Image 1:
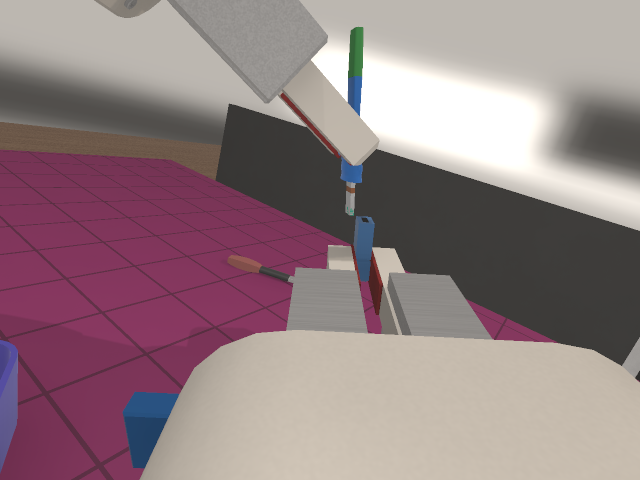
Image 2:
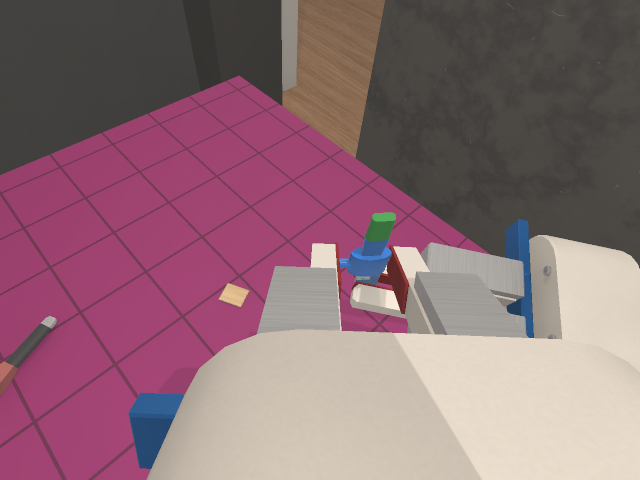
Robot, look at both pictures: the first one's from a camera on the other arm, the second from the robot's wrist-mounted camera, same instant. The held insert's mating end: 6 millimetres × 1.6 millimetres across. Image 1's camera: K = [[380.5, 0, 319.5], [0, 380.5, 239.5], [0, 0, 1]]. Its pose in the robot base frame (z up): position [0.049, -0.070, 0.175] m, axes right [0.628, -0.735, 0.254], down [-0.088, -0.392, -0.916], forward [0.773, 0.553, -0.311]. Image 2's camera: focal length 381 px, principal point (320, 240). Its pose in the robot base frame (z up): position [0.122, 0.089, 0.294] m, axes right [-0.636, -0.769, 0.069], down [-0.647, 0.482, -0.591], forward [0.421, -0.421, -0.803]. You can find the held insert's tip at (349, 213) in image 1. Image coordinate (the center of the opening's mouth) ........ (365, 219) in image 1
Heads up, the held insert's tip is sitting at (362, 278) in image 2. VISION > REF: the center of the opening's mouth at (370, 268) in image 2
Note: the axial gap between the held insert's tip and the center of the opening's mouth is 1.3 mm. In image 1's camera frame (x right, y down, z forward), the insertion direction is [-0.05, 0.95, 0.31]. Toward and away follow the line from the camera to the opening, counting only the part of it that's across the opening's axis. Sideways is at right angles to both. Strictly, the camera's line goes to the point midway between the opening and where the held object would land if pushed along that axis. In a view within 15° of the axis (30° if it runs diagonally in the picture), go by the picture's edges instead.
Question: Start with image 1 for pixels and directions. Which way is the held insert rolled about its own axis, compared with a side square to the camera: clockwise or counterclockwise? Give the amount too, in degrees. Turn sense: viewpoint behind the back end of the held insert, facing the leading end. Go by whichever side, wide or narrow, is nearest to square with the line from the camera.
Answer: Hard to tell from this view: probably between 7 deg counterclockwise and 38 deg counterclockwise. A closer look or another angle would help.
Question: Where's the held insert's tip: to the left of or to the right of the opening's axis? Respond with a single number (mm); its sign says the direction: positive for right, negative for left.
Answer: -6.1
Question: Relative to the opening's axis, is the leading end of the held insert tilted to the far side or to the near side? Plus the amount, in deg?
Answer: near side, 1 deg
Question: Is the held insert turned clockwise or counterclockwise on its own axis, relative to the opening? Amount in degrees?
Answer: counterclockwise, 12 deg
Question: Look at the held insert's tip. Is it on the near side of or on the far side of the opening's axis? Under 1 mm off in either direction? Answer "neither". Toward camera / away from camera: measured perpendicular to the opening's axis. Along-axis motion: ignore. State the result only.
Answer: far side
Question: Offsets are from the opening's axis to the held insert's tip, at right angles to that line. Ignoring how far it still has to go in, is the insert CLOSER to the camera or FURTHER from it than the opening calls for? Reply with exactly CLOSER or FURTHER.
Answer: FURTHER
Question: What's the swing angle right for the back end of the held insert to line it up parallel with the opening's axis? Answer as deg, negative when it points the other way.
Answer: 2
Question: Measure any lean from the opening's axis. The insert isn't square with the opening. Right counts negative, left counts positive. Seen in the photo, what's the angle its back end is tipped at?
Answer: 2°
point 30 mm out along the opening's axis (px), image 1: (372, 139)
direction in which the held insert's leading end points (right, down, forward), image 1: [-0.02, 0.95, 0.30]
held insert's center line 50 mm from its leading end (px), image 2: (377, 235)
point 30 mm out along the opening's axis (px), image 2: (380, 242)
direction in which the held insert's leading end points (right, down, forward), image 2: [0.00, 0.39, 0.92]
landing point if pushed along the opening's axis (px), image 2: (362, 279)
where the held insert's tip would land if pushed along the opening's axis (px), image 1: (349, 217)
